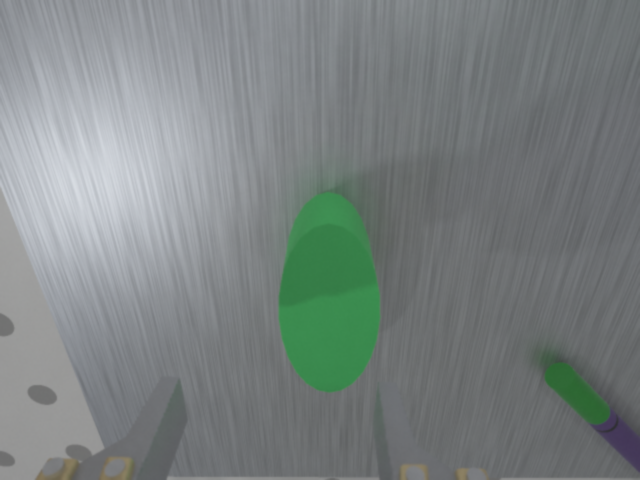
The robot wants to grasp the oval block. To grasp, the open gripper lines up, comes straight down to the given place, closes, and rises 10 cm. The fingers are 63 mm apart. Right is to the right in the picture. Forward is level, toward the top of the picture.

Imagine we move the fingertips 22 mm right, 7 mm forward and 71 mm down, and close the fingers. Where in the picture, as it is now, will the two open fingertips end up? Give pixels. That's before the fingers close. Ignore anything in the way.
(274, 268) and (406, 271)

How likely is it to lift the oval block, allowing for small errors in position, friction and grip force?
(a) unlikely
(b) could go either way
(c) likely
c

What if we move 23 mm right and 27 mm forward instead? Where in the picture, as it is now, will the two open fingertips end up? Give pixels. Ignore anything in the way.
(246, 335) and (457, 341)

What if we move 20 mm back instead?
(193, 439) and (371, 444)

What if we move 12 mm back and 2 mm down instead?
(191, 418) and (372, 422)

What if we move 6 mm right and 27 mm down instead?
(219, 344) and (381, 348)

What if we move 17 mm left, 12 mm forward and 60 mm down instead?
(183, 272) and (323, 275)

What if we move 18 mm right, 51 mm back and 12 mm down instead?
(256, 463) and (407, 467)

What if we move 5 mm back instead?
(186, 408) and (374, 413)

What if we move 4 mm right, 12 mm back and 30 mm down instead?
(221, 361) and (375, 365)
